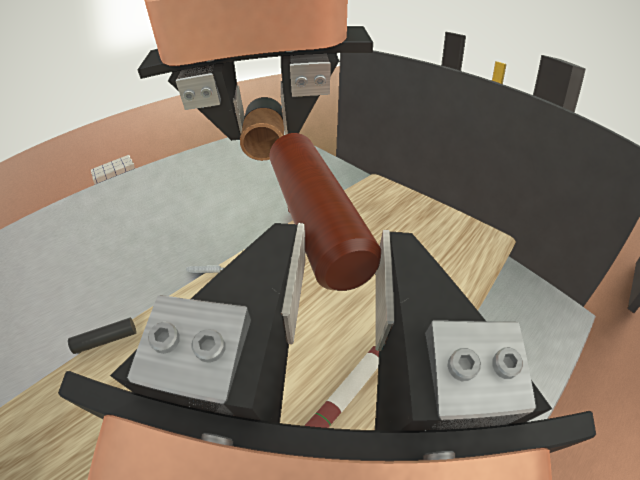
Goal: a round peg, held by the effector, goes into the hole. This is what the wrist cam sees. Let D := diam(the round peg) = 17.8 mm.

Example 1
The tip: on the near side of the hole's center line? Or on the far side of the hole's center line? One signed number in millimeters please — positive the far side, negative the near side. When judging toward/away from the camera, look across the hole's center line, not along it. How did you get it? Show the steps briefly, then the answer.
Tip at (290, 151), hole at (261, 143)
Gap along the axis ≈ 29.7 mm
Pushed straight in, it lands at (289, 118)
Its miss has a component of 25.4 px to the near side
Scale that way ≈ 1.81 px/mm
Offset = 25.4 / 1.81 = 14.0 mm
Final answer: -14.0
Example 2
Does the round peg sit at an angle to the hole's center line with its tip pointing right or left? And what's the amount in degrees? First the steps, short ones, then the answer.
Tip at (290, 151)
50 mm back along its center line: (331, 229)
If it were straight, that would be at (296, 247)
The difference has a component of 33.7 px right
At about 3.55 px/mm, that's 33.7 / 3.55 = 9.5 mm
Its back end leans asin(9.5 / 50) = 11° that way, so its tip points left
Final answer: Left, 11°
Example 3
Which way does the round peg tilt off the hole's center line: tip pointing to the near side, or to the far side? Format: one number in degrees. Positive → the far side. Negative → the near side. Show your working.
Tip at (290, 151)
50 mm back along its center line: (331, 229)
If it were straight, that would be at (296, 247)
The difference has a component of 14.8 px to the near side
At about 2.44 px/mm, that's 14.8 / 2.44 = 6.1 mm
Its back end leans asin(6.1 / 50) = 7° that way, so its tip points to the far side
Final answer: 7
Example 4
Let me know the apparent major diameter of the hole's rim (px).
37 px
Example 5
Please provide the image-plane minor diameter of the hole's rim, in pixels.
31 px
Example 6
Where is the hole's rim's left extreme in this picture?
(243, 142)
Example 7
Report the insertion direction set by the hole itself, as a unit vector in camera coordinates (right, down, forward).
[-0.09, -0.74, 0.67]
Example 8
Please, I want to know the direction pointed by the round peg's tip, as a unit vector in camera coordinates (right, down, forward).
[-0.29, -0.64, 0.71]
